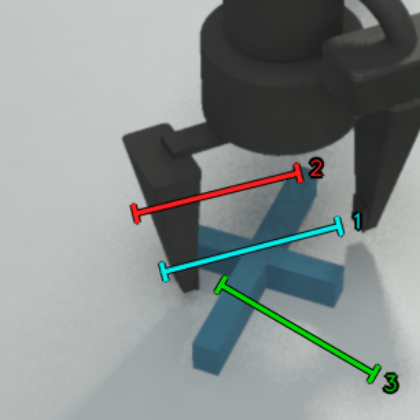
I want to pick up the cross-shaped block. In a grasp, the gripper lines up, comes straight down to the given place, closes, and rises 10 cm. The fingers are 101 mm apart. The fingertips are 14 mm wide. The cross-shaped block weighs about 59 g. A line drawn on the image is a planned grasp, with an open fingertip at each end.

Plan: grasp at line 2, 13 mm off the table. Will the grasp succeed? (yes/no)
no
